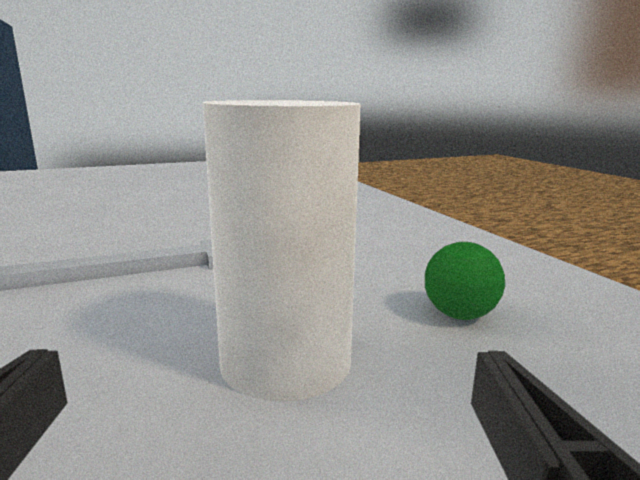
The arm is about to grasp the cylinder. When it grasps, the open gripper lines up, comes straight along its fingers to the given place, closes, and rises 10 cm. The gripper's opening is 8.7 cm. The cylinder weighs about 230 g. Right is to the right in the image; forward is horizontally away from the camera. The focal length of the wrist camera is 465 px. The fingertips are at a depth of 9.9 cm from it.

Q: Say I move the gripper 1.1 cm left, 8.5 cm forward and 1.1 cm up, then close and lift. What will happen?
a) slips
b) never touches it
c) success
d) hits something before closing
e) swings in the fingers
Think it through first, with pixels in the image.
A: Open fingertips: (148, 217) and (378, 219)
Their height above the table: 6.4 cm
Way in: clear.
The fingers overlap it by 2.3 cm from their tips.
Width at the pads: 5.4 cm
Once gripped, the pads press on it about 15° from head-on.
Weight: about 230 g
Center of mass: (284, 242)
The pads can hold that.
Answer: c

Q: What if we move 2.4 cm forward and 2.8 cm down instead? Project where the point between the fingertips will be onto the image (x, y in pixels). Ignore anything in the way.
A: (280, 412)

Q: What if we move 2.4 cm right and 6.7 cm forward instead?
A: (356, 264)
